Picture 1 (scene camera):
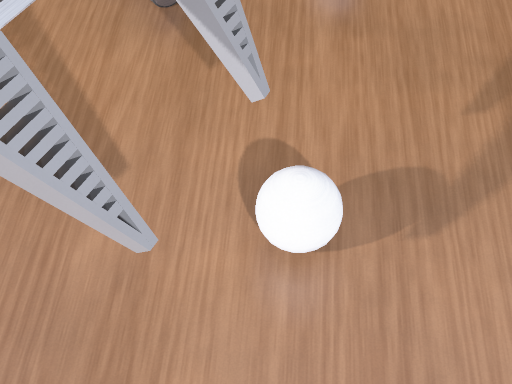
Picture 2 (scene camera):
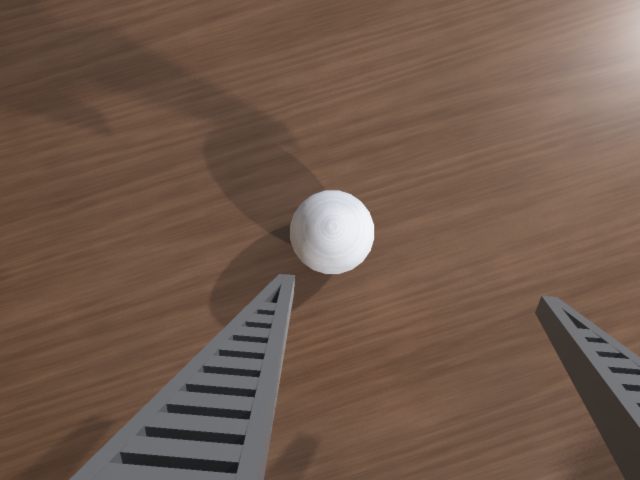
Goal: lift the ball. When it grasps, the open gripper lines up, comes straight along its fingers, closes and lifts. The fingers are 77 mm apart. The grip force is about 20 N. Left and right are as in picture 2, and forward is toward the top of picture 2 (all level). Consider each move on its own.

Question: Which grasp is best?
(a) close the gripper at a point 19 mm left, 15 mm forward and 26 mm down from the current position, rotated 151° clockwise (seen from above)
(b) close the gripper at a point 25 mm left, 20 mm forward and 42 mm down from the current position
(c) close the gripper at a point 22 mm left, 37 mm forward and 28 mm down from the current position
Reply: (b)

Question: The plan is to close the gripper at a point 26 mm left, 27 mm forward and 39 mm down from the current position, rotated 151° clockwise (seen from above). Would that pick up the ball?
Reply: Yes

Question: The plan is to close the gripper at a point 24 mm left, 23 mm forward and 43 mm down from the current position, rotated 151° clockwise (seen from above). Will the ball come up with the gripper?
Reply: Yes

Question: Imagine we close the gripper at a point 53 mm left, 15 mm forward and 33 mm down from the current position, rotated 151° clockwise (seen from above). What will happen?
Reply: A finger hits the ball on the way in.

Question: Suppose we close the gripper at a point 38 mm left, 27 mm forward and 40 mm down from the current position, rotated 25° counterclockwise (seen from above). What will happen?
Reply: It's held firmly, and lifts cleanly.
